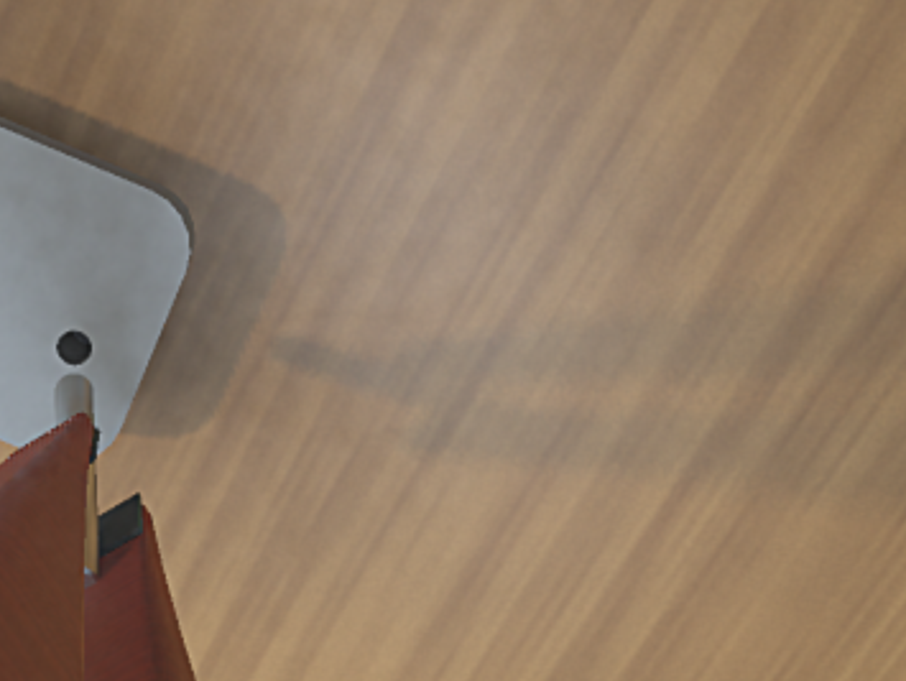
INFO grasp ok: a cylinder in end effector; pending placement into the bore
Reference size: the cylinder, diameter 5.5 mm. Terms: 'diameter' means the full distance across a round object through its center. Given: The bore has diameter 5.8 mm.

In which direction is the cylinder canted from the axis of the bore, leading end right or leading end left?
left
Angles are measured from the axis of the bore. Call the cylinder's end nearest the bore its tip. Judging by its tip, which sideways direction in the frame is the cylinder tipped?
Left
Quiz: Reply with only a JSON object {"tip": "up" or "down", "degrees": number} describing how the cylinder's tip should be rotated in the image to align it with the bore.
{"tip": "down", "degrees": 16}
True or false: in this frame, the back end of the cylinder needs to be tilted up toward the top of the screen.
True
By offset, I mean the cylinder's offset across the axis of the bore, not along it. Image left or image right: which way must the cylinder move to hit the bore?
Image left
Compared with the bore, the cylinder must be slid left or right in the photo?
Left
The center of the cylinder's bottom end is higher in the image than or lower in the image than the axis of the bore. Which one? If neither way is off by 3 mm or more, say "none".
none
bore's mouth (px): (74, 348)
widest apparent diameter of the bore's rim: 36 px
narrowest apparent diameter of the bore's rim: 34 px
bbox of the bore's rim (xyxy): [56, 330, 91, 365]
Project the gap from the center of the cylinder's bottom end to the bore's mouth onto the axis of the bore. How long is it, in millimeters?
Can't tell exactly from nearly end-on: about 13 to 31 mm. A look from the side would help.
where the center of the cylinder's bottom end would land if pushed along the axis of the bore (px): (91, 361)
